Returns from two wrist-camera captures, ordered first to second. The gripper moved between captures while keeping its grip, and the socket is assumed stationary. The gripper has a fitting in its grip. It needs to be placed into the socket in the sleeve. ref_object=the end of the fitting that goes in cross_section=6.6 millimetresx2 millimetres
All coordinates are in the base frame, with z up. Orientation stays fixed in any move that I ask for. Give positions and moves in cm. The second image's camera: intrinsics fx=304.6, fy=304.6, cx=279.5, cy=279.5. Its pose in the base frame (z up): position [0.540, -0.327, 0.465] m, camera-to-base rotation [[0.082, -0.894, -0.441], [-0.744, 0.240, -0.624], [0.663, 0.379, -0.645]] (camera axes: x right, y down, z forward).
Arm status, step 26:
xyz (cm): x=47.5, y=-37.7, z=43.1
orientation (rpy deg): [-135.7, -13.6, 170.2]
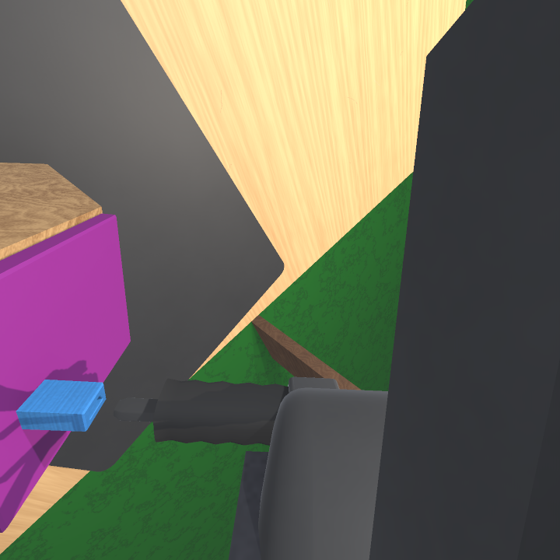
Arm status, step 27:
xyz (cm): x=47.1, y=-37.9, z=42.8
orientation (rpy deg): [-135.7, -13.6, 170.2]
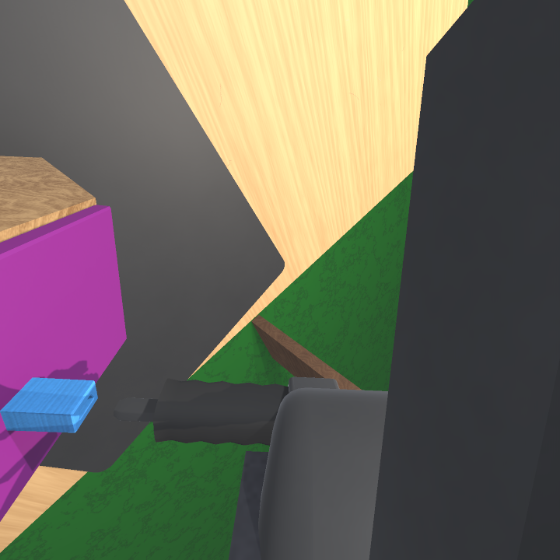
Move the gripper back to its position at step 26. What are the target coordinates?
x=47.5, y=-37.7, z=43.1
